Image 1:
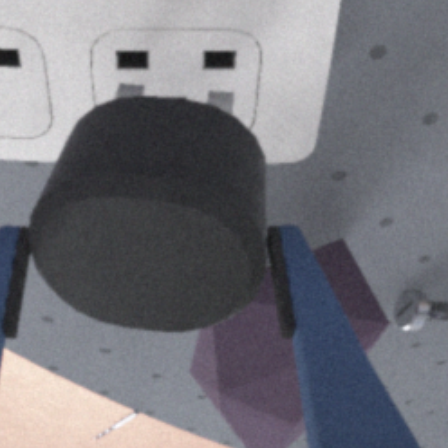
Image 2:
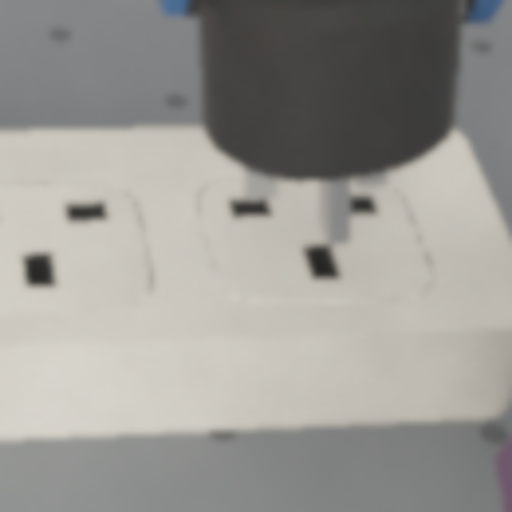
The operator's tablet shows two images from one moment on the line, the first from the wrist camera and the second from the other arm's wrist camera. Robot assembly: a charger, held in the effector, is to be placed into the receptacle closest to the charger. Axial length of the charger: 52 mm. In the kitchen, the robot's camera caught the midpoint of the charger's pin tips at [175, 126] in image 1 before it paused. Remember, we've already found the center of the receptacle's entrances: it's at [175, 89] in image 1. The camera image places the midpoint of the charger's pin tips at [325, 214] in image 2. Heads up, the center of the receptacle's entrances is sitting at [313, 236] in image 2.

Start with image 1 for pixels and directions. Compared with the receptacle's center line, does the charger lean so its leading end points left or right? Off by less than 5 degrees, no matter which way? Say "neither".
Right
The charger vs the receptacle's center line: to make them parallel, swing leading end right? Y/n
No
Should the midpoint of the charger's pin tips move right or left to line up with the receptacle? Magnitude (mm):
0.2 mm right
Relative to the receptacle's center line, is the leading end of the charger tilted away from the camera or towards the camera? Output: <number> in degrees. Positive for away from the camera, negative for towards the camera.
9
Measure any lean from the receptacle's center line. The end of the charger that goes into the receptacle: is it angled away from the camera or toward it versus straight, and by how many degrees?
Away from the camera, 9°
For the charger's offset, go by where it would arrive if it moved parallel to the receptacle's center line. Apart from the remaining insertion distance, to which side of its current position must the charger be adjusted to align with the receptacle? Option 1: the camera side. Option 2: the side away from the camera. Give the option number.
1
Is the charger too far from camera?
Yes
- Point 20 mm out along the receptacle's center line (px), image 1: [176, 141]
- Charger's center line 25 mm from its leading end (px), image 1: [161, 186]
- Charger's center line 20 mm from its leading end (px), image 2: [326, 122]
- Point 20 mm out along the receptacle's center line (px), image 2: [330, 156]
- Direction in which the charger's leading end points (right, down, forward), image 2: [0.08, 0.79, 0.61]
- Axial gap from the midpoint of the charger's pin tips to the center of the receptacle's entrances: 9.4 mm
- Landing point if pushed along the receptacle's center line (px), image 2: [317, 251]
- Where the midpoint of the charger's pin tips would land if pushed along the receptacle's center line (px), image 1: [175, 102]
